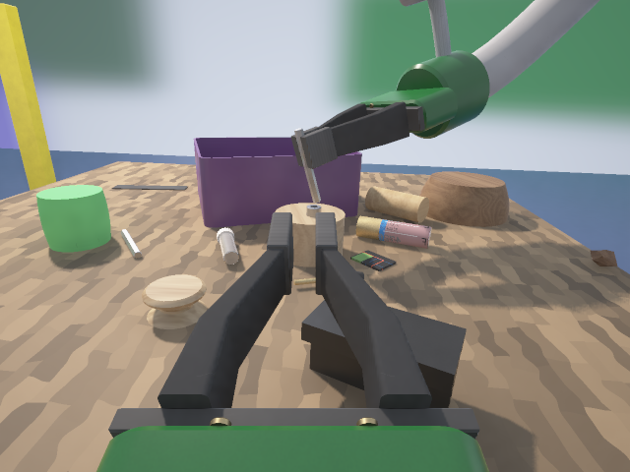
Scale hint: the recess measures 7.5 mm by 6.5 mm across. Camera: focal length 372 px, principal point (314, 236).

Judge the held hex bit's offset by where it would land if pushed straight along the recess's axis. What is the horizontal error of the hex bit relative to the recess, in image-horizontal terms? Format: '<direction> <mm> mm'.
right 3 mm
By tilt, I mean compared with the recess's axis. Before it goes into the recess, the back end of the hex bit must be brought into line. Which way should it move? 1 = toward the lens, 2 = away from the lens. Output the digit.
2
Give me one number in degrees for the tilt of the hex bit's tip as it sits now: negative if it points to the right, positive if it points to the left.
-16°
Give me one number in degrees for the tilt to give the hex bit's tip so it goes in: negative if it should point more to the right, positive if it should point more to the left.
+16°
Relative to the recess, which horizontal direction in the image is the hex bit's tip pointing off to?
Right
